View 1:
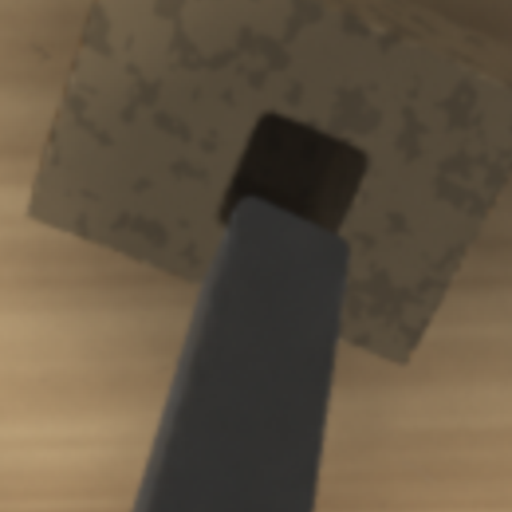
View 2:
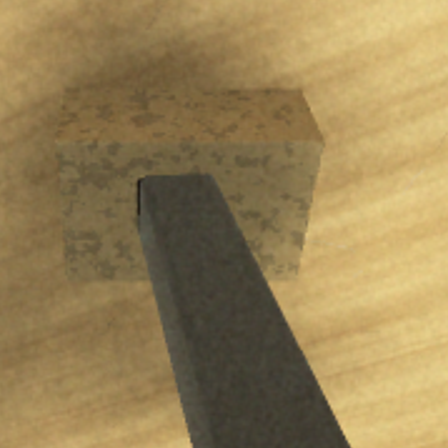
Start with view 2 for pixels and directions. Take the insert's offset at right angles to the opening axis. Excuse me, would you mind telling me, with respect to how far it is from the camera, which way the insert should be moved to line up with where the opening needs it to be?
Farther from the camera
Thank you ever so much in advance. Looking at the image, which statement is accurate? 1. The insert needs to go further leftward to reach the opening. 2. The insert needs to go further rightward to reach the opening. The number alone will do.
1
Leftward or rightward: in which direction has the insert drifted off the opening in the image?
Rightward
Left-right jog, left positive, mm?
0.8 mm
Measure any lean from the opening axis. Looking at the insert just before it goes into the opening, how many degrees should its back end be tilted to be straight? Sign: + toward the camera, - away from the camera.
-5°
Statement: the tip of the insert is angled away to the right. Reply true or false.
false
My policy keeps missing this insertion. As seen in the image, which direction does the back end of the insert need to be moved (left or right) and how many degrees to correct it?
Left, 7 degrees
